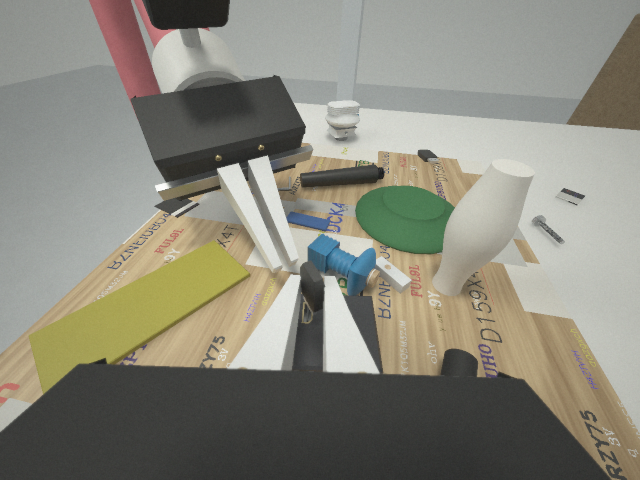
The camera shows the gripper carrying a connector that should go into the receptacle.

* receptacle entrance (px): [307, 312]
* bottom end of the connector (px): [311, 305]
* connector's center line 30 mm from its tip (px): [312, 279]
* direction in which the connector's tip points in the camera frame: [-0.05, 0.70, 0.71]
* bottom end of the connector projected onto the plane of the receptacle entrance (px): [311, 312]

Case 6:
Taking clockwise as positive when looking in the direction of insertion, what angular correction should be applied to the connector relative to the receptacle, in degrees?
30°

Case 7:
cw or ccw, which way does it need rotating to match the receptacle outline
cw

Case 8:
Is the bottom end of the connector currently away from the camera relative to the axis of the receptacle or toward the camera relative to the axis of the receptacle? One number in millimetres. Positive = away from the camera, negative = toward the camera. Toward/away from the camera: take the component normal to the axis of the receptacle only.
0

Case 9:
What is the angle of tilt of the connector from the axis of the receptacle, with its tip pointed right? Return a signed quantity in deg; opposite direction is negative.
-1

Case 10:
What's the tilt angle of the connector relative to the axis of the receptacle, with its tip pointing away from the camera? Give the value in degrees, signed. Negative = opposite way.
3

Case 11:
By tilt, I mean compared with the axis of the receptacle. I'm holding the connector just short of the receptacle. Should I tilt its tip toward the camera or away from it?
Toward the camera.
